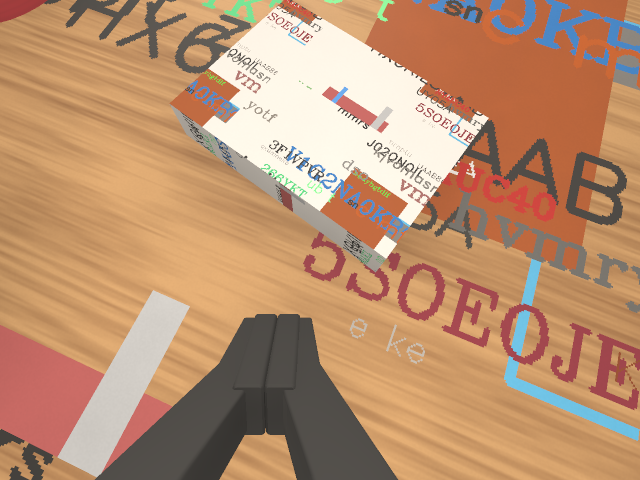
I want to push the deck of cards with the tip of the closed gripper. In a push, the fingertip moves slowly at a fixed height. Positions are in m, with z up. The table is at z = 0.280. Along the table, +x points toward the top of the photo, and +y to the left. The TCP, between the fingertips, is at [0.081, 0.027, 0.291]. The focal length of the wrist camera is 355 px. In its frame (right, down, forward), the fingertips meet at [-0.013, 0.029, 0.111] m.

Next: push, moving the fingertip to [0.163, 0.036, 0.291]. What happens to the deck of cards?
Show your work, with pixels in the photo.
The push goes from [278, 333] to [263, 111].
In the photo, it goes mostly up.
The center of mass is at [328, 126].
The push's line passes left of the center of mass.
Pushing up, left of the center of mass, turns it clockwise.
Answer: It slides, and turns clockwise by about 25° (seen from above).

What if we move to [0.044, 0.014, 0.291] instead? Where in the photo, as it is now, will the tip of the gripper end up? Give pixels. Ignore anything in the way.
[319, 465]

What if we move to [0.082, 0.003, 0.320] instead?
[371, 319]

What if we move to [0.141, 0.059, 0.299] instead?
[188, 148]

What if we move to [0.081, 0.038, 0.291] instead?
[241, 333]
